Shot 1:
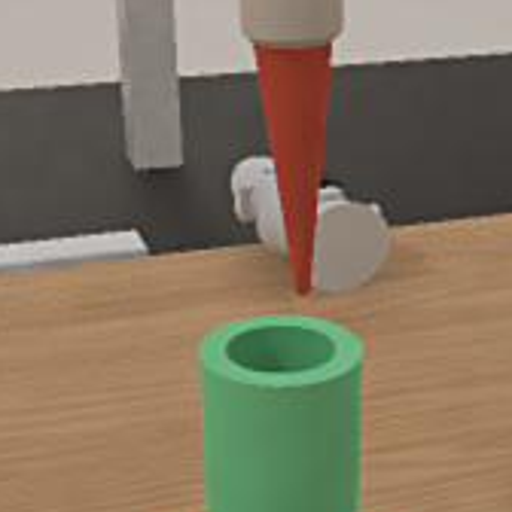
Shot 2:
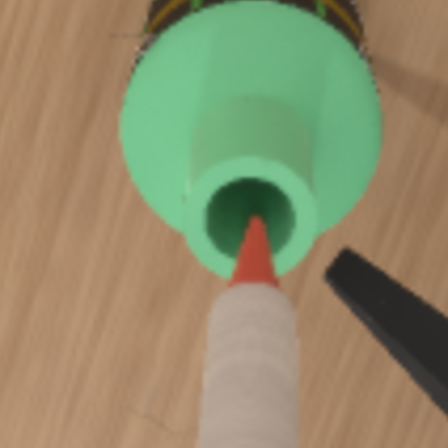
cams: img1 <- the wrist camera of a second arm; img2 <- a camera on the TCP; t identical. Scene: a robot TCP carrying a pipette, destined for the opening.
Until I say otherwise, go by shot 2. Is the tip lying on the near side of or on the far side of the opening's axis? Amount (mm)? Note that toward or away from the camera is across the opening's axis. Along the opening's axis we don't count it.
Near side, 2.8 mm

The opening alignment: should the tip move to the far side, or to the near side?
Far side

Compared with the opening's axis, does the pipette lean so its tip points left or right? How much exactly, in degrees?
Right, 0.6°

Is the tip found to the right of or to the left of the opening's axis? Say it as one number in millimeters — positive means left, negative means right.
-1.1

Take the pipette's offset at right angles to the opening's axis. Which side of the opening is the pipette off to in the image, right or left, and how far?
Right, 1.1 mm

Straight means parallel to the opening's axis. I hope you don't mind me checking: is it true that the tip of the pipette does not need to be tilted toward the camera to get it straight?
Yes
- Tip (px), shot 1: (302, 292)
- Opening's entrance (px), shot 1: (280, 348)
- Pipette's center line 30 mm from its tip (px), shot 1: (293, 48)
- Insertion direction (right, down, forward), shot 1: [-0.01, 0.85, 0.52]
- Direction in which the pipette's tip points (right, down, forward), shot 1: [0.03, 0.85, 0.53]
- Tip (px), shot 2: (256, 222)
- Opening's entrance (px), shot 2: (249, 220)
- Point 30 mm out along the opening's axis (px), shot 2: (248, 301)
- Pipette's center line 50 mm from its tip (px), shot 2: (250, 391)
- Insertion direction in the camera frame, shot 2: [0.00, -0.30, 0.95]
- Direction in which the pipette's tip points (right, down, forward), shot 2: [0.01, -0.34, 0.94]
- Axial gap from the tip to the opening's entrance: 7.6 mm
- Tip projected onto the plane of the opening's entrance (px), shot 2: (256, 204)
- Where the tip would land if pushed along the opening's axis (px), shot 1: (302, 346)
